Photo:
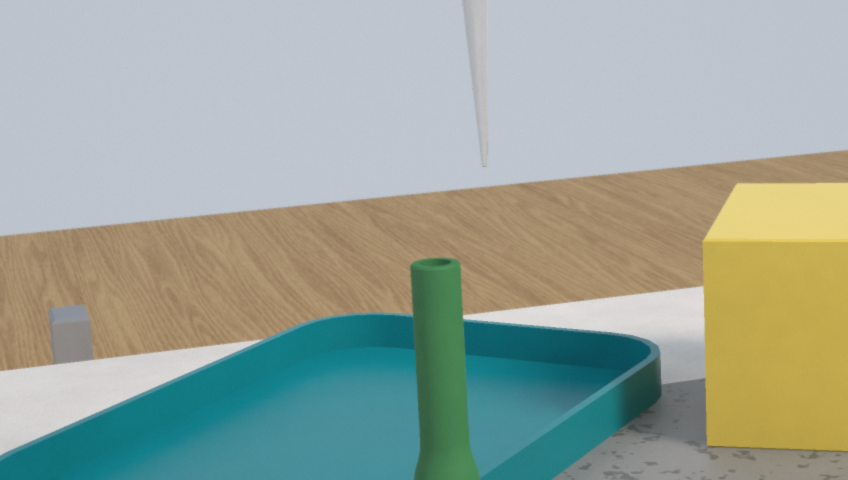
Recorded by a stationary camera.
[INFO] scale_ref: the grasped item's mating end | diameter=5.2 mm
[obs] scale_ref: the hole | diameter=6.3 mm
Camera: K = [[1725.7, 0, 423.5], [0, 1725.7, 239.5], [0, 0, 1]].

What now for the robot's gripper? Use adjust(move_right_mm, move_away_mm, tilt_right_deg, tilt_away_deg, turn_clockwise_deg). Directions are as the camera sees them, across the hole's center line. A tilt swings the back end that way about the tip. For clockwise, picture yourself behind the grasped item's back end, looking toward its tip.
adjust(-10.4, -5.1, 1, -1, 0)
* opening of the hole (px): [435, 262]
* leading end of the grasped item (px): [484, 166]
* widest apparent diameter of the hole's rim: 32 px
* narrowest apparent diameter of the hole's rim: 7 px
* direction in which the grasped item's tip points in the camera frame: [0.07, 0.98, 0.18]
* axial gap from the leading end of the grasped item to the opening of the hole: 17 mm
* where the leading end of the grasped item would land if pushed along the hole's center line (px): [488, 254]
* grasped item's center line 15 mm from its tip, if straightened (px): [481, 89]
